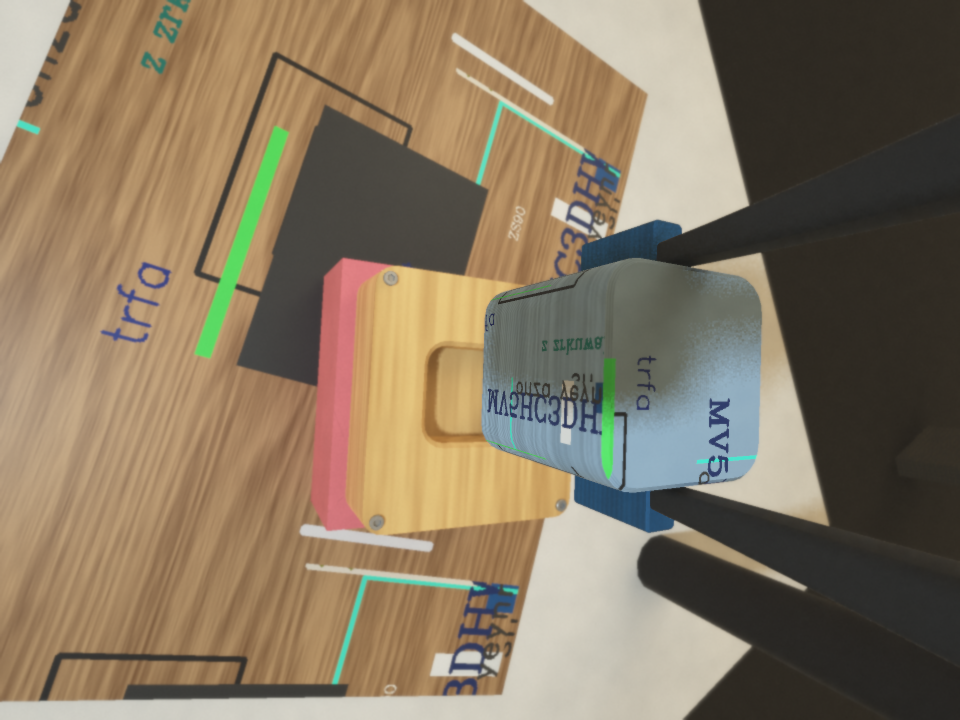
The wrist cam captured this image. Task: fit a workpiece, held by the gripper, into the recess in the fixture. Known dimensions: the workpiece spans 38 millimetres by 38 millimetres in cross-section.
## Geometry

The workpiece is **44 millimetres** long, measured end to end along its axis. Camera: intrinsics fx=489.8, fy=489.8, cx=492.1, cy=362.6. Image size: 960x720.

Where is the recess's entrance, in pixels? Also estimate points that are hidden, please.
(472, 395)
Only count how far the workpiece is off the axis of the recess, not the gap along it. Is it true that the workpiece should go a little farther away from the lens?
Yes
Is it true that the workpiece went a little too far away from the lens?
No
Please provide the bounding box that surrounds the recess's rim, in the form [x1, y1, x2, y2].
[425, 344, 516, 443]
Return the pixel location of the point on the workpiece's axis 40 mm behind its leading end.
(675, 376)
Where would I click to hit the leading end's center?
(549, 372)
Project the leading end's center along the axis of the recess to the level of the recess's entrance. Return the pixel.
(428, 368)
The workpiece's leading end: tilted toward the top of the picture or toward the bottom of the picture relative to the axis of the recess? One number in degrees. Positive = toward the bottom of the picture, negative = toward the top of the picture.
0
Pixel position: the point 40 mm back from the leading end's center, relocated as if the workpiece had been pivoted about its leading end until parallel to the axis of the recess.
(675, 376)
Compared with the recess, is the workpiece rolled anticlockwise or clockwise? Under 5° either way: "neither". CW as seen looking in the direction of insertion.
neither
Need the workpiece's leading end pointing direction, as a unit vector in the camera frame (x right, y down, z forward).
[-0.46, 0.00, 0.89]
